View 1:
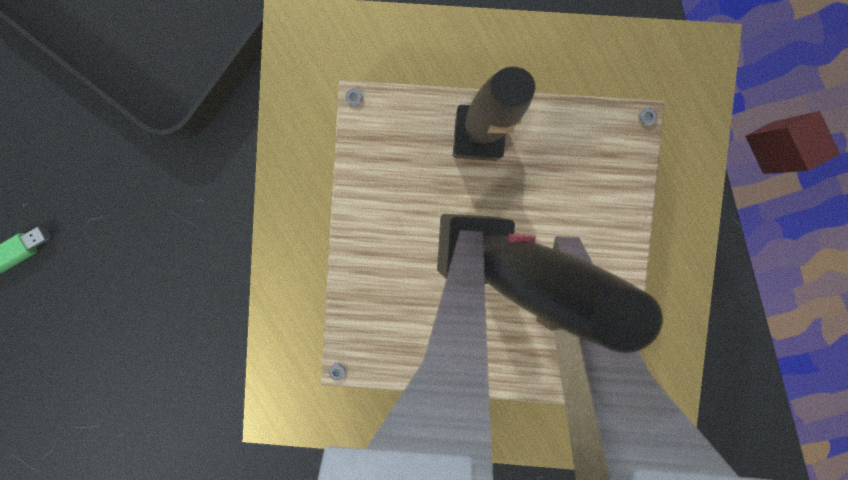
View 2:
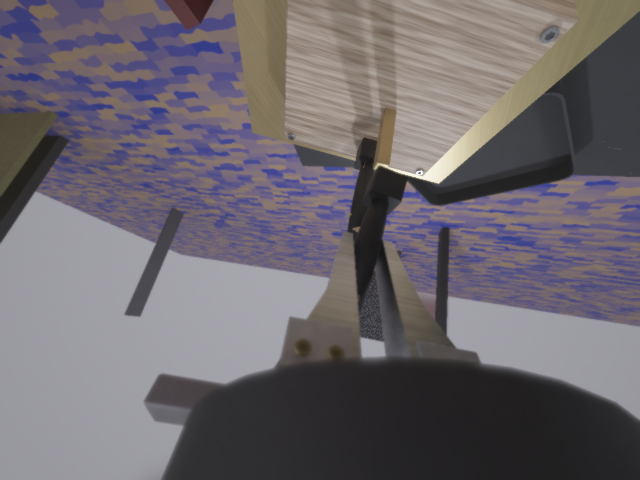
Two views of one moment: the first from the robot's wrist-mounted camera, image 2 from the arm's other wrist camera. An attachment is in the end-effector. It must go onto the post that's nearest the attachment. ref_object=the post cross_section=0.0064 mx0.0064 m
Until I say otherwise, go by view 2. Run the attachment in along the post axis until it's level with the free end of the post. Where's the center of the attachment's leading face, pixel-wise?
(389, 166)
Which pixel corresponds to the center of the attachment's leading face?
(387, 179)
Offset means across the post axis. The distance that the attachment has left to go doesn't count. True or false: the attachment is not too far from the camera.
True
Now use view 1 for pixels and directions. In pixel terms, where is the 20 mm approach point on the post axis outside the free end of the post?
(485, 239)
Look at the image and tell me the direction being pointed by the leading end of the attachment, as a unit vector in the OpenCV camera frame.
[-0.12, -0.10, 0.99]
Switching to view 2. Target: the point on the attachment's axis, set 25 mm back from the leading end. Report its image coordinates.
(374, 222)
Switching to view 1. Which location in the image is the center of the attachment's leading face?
(467, 244)
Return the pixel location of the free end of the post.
(479, 233)
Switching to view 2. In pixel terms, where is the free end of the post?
(381, 167)
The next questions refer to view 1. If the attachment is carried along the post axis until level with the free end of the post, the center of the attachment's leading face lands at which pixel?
(466, 242)
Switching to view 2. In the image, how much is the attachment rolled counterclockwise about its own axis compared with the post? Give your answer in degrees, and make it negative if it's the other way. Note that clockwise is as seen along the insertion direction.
0.6
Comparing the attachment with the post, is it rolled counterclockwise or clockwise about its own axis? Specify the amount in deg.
0.6° counterclockwise
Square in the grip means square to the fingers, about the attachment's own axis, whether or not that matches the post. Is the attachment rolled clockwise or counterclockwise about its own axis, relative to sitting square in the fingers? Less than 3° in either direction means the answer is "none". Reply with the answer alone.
none
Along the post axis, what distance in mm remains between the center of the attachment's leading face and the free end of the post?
7.7 mm
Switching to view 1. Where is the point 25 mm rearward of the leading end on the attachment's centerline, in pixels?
(492, 256)
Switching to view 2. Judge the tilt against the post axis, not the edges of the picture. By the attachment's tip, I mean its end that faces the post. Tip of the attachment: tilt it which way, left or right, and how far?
8.0° to the left
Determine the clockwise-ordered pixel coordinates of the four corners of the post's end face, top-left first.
(378, 162), (388, 165), (384, 171), (374, 169)
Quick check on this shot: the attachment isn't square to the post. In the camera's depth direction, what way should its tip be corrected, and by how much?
Toward the camera, 3.3°
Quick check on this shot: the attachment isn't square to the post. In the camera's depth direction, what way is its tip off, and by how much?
Away from the camera, 3.3°
